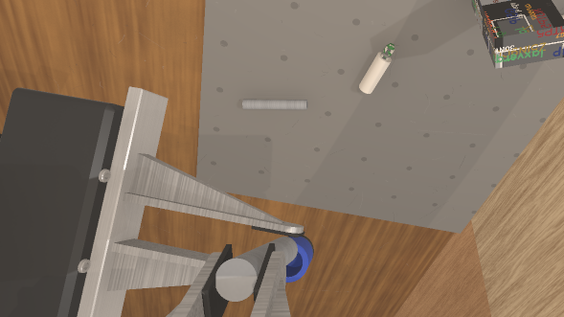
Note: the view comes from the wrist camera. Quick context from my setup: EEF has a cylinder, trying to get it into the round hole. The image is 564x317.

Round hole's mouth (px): (288, 262)
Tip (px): (284, 249)
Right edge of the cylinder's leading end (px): (297, 249)
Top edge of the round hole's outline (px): (288, 248)
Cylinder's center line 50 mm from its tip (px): (243, 275)

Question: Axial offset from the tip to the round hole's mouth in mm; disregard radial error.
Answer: Can't tell exactly from nearly end-on: probably 0 to 12 mm. A look from the side would help.
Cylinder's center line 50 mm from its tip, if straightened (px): (249, 287)
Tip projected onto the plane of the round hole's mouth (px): (287, 246)

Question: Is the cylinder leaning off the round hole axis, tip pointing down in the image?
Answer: Yes

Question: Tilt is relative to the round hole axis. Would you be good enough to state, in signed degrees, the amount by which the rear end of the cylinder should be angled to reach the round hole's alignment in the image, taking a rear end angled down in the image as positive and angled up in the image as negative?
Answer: +3°

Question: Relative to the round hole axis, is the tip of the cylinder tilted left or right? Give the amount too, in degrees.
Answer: Right, 2°

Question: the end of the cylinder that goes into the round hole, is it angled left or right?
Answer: right

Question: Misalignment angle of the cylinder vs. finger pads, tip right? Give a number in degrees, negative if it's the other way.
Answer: +2

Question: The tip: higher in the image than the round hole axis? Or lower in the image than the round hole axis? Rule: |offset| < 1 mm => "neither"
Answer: Higher

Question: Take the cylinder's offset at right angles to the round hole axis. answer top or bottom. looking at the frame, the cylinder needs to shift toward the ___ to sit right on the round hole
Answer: bottom
